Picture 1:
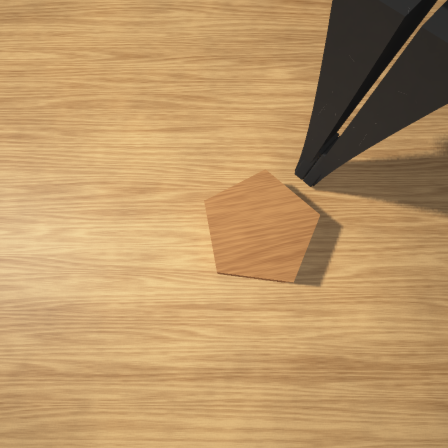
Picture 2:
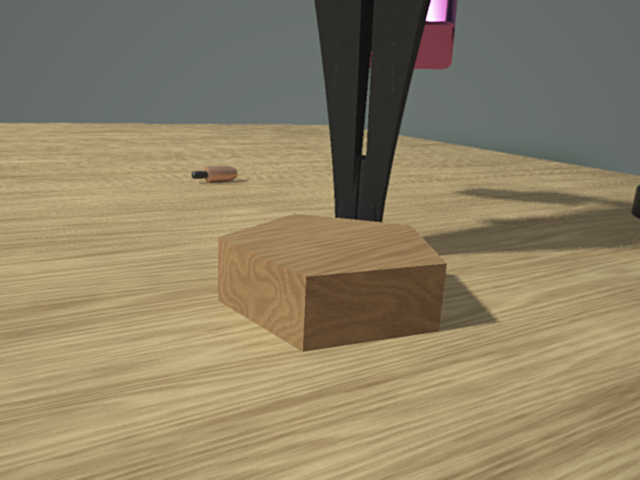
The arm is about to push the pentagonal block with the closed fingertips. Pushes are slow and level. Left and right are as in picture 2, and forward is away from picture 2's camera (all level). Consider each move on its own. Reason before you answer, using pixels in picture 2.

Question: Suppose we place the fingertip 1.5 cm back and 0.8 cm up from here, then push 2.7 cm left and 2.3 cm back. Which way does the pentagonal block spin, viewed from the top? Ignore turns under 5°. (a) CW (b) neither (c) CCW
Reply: Center of mass: (333, 271)
Path: (360, 234) to (294, 246)
Looking along the push, its line passes 2.6 cm right of the center of mass.
Pushing on the right turns it counterclockwise.
Answer: c

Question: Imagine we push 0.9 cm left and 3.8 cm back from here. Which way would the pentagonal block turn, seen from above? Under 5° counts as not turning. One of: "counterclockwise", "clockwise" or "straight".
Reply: Center of mass: (333, 271)
Path: (357, 242) to (341, 269)
Looking along the push, its line passes 0.1 cm right of the center of mass.
That leaves almost no lever to turn it.
Answer: straight

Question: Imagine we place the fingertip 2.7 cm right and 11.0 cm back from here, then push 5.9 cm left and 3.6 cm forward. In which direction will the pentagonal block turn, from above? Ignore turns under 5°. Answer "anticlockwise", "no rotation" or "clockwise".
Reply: Center of mass: (333, 271)
Path: (490, 364) to (273, 302)
Looking along the push, its line passes 2.3 cm left of the center of mass.
Pushing on the left turns it clockwise.
Answer: clockwise

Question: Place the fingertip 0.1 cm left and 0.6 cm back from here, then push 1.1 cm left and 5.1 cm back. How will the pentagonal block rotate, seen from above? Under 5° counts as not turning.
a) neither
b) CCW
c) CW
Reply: Center of mass: (333, 271)
Path: (356, 245) to (333, 285)
The line of the push goes through the center of mass.
That leaves almost no lever to turn it.
Answer: a

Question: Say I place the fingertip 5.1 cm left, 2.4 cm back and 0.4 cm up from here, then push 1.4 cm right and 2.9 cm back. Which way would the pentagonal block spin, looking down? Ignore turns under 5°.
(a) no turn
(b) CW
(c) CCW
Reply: Center of mass: (333, 271)
Path: (236, 244) to (264, 269)
Looking along the push, its line passes 1.9 cm right of the center of mass.
Pushing on the right turns it counterclockwise.
Answer: c
